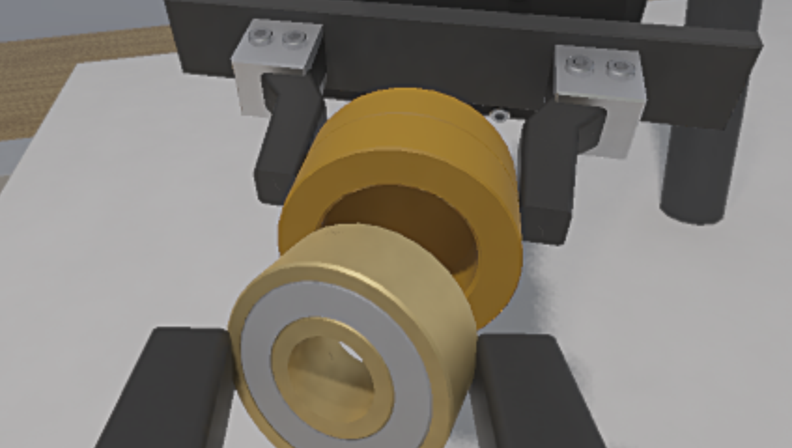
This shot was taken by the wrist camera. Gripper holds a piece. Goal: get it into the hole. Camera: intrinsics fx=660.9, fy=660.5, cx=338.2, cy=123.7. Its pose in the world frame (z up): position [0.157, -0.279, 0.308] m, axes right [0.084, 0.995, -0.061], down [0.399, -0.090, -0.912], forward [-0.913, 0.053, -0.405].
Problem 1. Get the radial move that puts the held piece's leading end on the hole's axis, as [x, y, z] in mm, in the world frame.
[-0.6, -0.5, -11.9]

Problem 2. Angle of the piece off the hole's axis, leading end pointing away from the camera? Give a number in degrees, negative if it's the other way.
10

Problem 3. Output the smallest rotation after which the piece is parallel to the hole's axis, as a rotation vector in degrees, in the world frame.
[4, 11, 13]

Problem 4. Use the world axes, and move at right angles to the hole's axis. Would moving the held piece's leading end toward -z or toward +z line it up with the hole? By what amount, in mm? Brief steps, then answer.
Move to the right ≈ 1.6 mm, along [0.26, 0.95, -0.19]
Move further from the camera ≈ 11.8 mm, along [-0.09, -0.17, -0.98]
z: 1.6 × -0.19 + 11.8 × -0.98 = -11.9 mm
Answer: -z, 11.9 mm

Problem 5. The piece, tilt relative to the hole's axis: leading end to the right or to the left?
right

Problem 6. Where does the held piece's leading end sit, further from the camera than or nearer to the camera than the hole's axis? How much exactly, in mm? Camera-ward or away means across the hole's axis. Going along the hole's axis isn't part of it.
nearer, 11.8 mm

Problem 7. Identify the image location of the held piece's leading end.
[369, 327]

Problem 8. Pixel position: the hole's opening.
[395, 256]

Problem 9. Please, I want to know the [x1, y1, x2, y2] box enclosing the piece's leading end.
[274, 224, 478, 425]

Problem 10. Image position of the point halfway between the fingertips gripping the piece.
[352, 362]

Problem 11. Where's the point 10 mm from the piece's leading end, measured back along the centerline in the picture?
[333, 375]

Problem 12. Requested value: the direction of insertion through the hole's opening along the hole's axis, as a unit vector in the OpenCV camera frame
[0.19, -0.44, 0.88]

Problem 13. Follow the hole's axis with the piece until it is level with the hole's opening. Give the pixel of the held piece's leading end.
[397, 195]

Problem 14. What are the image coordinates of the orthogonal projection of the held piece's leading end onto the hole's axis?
[369, 398]

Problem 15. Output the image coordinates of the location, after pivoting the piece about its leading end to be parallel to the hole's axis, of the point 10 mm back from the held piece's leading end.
[354, 395]

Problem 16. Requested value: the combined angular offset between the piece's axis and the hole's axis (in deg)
18°
